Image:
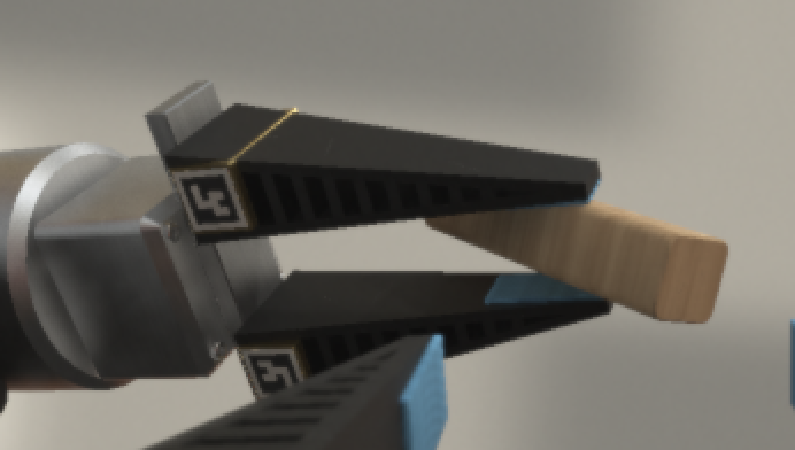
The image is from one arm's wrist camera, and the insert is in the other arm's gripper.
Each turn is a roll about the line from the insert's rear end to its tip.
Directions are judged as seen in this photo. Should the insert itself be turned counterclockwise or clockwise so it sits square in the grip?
counterclockwise
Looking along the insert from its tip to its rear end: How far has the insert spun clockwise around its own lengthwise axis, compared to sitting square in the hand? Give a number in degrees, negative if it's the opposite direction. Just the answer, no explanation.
30
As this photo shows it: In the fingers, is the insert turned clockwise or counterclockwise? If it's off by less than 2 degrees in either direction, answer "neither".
clockwise
